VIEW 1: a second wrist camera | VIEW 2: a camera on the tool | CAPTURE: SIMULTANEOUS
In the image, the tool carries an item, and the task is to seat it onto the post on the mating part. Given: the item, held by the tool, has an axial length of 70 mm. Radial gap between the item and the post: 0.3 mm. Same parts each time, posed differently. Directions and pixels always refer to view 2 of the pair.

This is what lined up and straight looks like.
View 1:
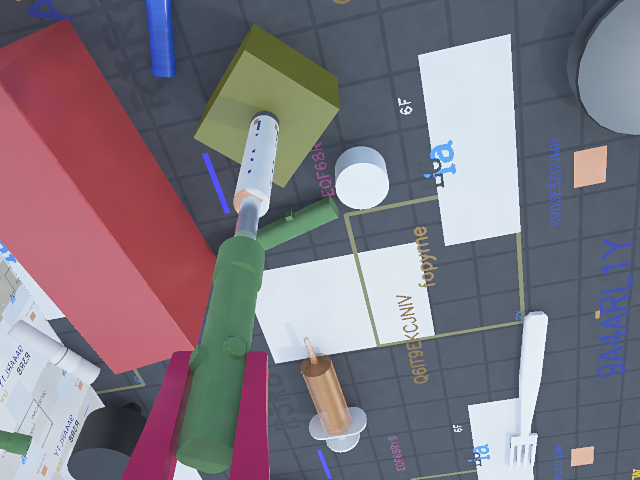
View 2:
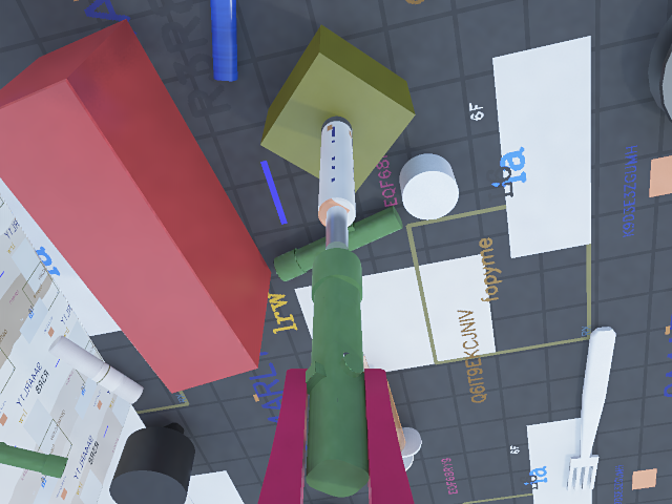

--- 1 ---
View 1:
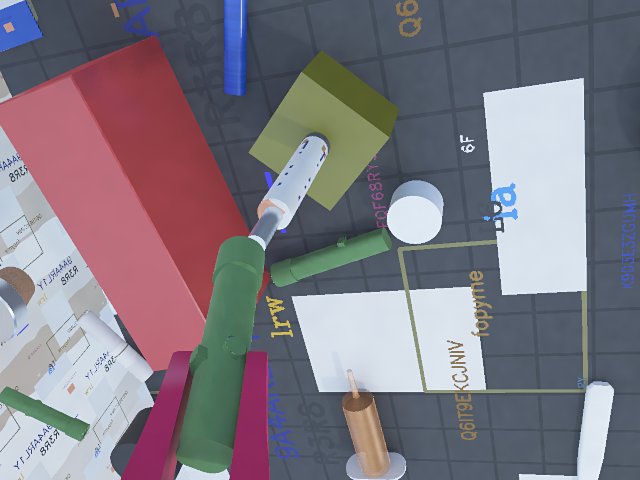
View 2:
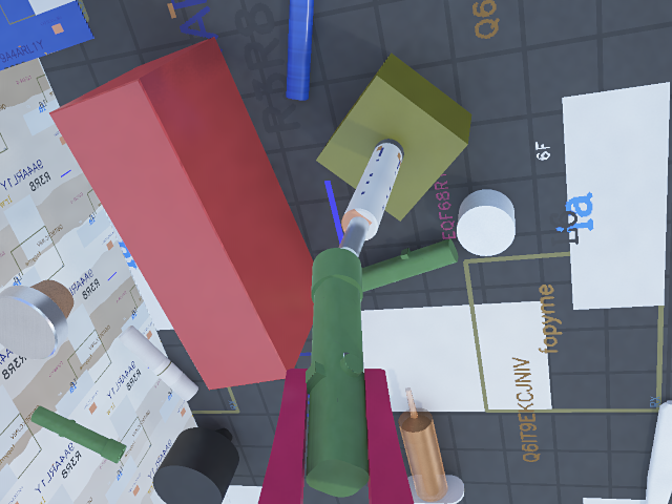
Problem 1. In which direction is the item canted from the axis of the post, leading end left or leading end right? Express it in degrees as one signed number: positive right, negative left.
-13

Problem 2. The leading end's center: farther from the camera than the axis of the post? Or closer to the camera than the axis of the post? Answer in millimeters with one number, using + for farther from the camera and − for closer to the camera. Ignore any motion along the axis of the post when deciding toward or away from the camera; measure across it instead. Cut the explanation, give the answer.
-3

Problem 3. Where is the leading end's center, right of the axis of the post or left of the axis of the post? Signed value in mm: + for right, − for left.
-1

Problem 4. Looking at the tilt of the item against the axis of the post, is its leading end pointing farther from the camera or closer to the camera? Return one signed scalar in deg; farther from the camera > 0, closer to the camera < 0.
0

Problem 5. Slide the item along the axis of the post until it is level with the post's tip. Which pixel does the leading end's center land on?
(344, 248)
